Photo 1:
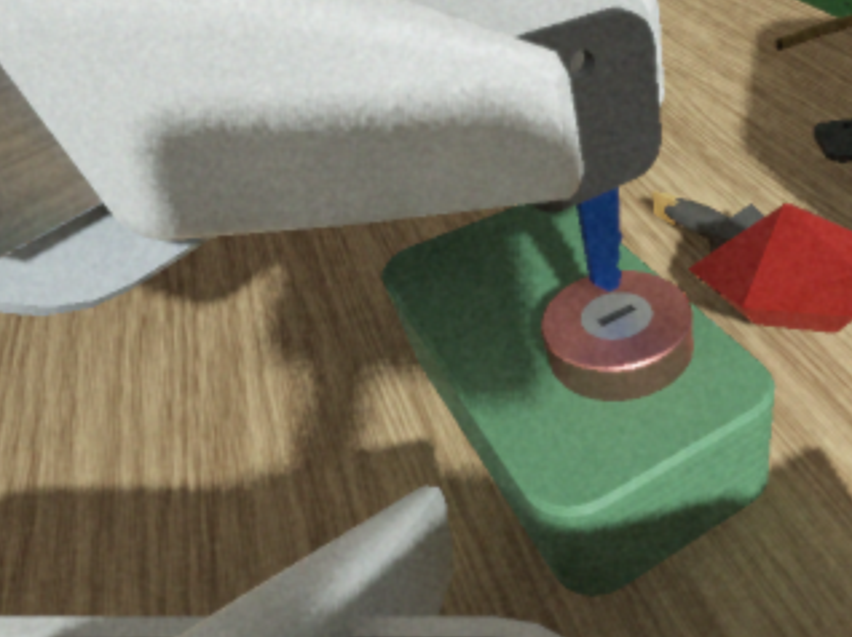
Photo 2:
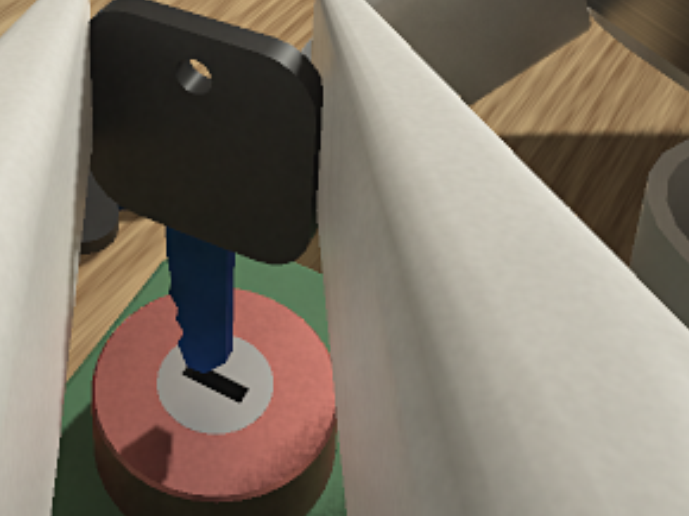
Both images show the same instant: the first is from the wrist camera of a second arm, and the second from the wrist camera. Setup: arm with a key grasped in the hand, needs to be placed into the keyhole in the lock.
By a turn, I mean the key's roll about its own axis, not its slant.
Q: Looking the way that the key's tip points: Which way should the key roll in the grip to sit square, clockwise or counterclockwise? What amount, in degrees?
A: counterclockwise, 27.1°
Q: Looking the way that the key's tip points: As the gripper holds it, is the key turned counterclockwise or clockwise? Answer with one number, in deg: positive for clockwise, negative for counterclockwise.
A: 27.1
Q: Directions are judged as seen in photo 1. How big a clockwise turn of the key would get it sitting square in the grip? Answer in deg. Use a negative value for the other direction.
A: -27.1
